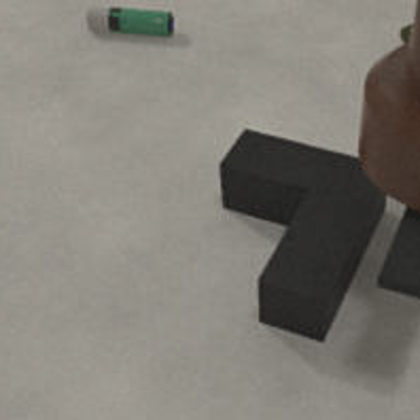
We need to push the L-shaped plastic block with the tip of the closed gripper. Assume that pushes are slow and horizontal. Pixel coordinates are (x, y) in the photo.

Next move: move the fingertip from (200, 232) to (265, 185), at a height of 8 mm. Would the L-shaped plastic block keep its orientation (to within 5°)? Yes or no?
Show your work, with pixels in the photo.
In the photo, it goes mostly right.
The center of mass is at (309, 219). Projected to the push's height, it's at (309, 227).
The push's line passes above the center of mass.
Pushing right, above the center of mass, turns it clockwise.
Answer: No
